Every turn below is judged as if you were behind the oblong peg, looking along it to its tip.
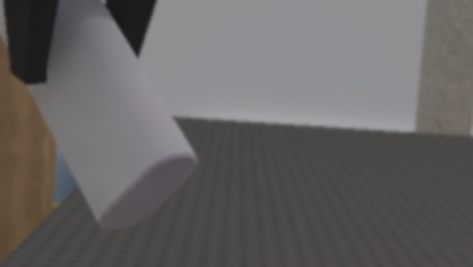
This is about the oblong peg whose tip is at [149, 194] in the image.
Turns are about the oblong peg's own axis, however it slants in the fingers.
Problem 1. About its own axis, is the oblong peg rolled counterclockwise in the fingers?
Yes
